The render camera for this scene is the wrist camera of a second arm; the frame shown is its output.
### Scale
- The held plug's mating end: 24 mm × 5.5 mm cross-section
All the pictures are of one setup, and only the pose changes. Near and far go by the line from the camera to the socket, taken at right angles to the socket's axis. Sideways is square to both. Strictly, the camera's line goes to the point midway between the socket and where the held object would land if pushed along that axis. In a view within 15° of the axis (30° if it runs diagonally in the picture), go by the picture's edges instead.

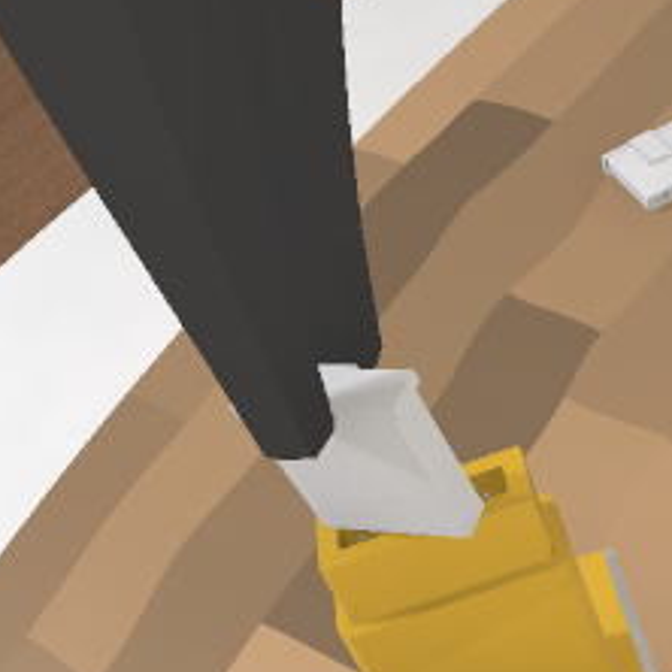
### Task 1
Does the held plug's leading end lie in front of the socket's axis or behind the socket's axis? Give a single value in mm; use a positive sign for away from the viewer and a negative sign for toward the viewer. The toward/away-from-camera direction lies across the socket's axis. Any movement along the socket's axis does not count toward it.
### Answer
-1

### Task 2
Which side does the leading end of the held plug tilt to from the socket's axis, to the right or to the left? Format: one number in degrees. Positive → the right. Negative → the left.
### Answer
+7

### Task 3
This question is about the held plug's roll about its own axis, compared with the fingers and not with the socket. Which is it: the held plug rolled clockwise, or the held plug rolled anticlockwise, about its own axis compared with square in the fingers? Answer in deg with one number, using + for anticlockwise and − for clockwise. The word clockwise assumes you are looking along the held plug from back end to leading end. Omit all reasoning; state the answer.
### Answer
-8

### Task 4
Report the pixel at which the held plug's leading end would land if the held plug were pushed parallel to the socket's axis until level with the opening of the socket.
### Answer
[405, 521]

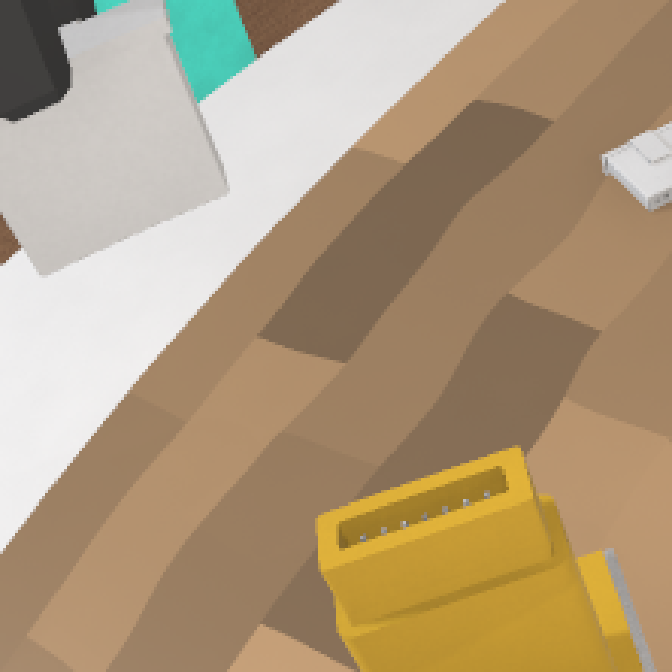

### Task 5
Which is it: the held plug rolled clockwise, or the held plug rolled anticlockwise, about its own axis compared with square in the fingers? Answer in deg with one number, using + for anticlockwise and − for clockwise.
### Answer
+8

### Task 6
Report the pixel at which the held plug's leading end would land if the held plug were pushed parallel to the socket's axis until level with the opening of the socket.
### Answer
[295, 544]

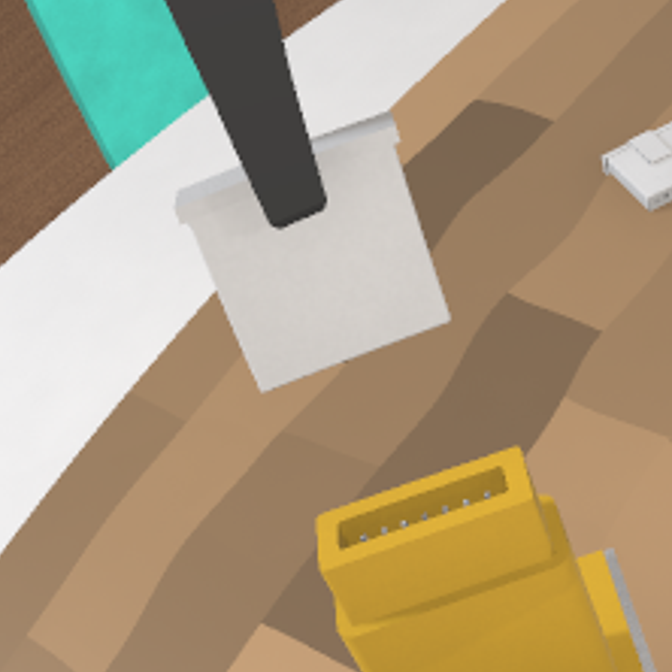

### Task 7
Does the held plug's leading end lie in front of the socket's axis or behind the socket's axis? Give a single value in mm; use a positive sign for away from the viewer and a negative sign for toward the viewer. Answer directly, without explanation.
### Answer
-4

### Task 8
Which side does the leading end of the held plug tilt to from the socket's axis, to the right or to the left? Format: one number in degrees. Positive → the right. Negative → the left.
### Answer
-1

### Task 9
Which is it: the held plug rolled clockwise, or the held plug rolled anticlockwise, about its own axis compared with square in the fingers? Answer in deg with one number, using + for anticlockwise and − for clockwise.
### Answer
-6

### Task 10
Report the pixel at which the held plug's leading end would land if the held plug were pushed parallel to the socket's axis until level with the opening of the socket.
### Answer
[430, 521]

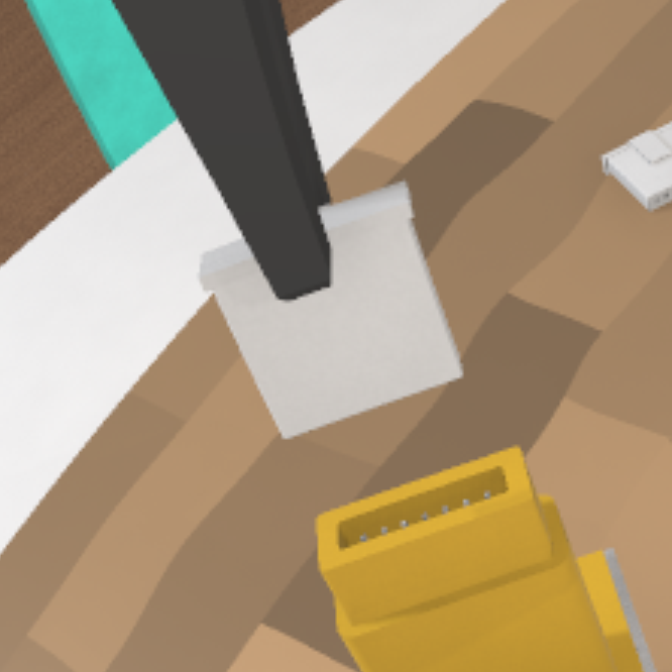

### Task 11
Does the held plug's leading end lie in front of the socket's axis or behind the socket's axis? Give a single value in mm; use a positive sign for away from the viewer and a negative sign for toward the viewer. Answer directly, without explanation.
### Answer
0

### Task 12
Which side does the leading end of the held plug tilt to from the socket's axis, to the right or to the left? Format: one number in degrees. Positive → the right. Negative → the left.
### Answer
0

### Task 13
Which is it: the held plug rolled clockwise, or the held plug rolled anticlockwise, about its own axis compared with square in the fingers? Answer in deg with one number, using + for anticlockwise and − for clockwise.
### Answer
0

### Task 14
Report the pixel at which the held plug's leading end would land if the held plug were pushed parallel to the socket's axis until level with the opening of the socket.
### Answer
[420, 507]

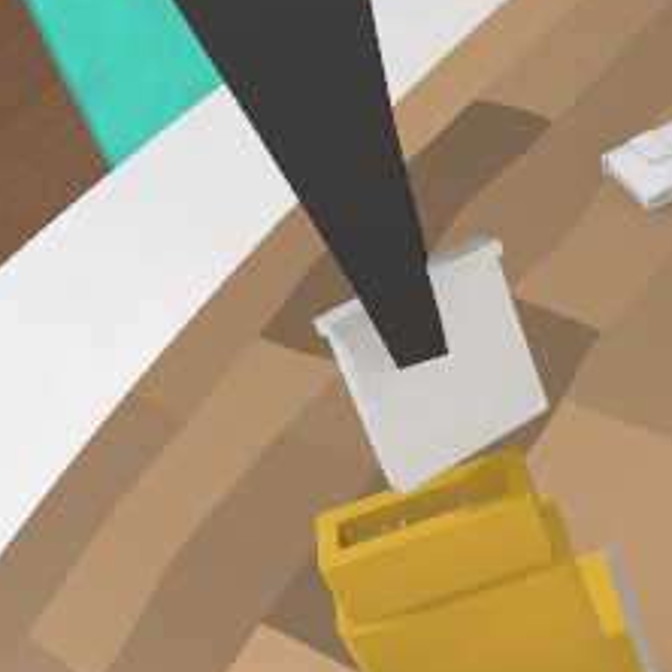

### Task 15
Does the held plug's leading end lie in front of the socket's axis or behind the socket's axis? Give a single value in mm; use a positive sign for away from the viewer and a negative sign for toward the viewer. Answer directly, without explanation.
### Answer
+3

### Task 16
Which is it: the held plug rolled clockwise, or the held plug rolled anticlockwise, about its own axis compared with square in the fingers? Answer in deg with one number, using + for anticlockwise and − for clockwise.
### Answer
+28

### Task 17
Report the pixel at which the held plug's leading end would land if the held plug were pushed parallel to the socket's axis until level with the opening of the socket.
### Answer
[478, 465]

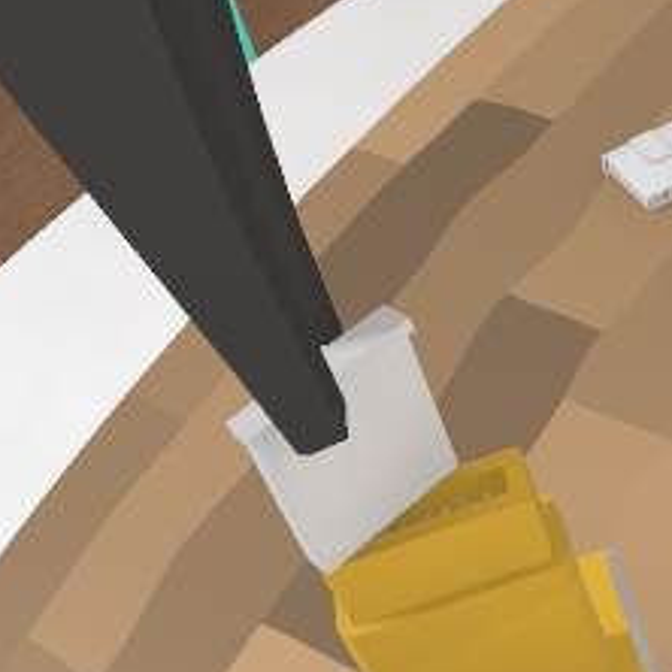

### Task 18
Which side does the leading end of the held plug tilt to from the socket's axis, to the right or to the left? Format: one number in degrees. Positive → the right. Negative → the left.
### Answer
0

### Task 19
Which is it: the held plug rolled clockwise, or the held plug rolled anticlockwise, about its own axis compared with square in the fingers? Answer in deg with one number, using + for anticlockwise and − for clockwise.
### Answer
+32

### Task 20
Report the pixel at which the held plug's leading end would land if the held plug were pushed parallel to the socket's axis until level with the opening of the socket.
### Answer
[385, 513]

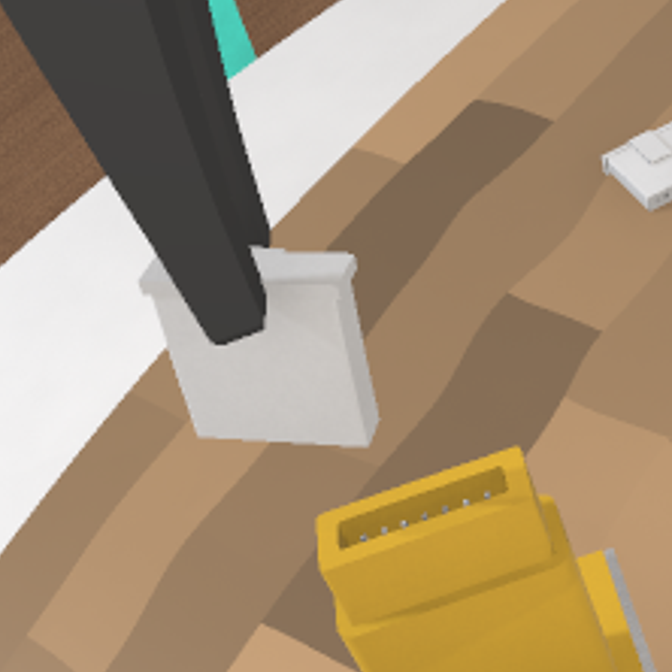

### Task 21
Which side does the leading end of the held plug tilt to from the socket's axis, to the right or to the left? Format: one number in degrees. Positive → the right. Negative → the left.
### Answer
-8

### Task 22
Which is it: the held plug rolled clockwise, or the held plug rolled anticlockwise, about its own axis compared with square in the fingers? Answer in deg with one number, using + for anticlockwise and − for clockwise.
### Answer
-21

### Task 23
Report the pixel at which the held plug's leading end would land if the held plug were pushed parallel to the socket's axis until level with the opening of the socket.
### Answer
[338, 530]

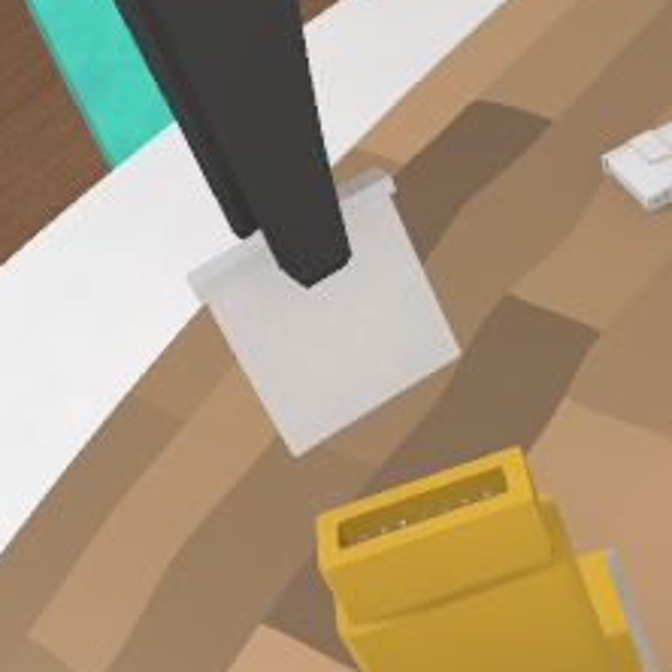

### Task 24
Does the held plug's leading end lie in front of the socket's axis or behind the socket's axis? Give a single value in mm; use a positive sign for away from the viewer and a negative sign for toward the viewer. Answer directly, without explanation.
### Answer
-2

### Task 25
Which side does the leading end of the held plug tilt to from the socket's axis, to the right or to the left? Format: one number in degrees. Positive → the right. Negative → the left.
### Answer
+4

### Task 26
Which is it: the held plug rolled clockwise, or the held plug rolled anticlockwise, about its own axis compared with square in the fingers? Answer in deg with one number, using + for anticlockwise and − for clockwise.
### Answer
-8

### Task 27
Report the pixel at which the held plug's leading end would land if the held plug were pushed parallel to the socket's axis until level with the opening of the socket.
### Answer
[426, 517]
